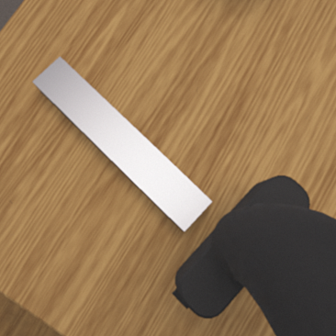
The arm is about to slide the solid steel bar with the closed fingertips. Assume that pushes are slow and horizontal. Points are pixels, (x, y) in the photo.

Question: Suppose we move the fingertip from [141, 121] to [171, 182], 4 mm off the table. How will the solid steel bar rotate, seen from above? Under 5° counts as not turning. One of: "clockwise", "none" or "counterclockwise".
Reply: clockwise
